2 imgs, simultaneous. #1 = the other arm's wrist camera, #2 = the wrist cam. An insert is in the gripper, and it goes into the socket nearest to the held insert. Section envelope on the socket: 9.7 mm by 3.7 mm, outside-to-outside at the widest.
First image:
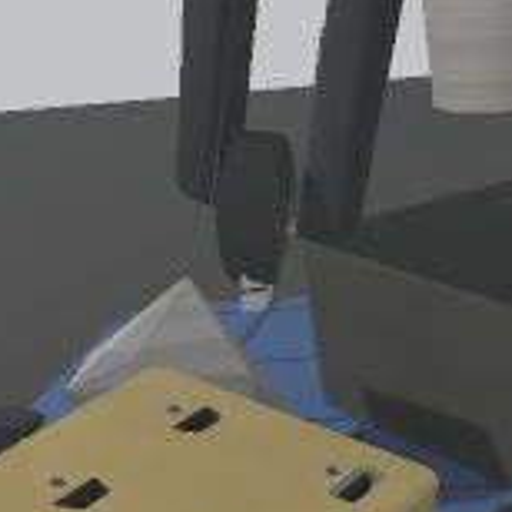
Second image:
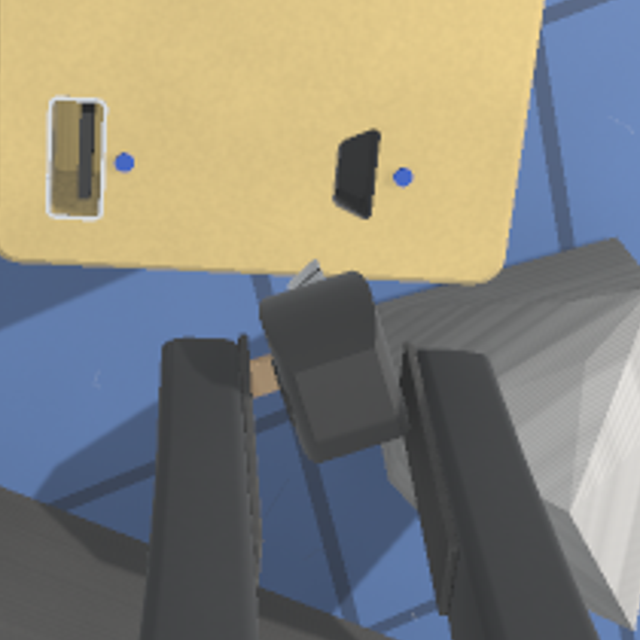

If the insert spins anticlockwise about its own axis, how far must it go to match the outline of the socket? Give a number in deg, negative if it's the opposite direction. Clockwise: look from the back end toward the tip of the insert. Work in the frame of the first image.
-21

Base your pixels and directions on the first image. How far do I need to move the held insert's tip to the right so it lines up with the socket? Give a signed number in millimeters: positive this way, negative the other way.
-7.3

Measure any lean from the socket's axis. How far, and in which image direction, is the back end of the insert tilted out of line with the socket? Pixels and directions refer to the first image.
6° to the left

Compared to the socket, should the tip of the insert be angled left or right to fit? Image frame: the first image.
Left.

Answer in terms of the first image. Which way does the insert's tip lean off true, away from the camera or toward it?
Away

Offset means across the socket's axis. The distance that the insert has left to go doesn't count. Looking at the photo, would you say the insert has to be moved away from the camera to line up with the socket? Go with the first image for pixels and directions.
No
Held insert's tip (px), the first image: (258, 298)
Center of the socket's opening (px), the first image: (200, 420)
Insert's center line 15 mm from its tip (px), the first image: (257, 209)
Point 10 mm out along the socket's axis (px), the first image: (204, 364)
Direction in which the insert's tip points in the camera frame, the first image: [-0.09, 0.76, 0.64]
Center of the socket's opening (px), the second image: (355, 174)
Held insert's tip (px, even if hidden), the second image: (313, 307)
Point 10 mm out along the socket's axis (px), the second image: (365, 213)
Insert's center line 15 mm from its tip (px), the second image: (333, 362)
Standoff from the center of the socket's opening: 21.3 mm
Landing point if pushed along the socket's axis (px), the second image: (298, 215)
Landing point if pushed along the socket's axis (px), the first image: (247, 421)

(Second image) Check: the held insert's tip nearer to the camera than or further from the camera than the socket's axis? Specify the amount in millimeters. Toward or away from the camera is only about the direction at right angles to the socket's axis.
3.3 mm further

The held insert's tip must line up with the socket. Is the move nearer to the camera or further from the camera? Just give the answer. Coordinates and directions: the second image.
Nearer

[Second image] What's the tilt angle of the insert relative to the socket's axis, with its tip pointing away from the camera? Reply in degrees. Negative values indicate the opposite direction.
8

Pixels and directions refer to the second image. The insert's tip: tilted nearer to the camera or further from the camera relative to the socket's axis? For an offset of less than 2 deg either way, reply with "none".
Further
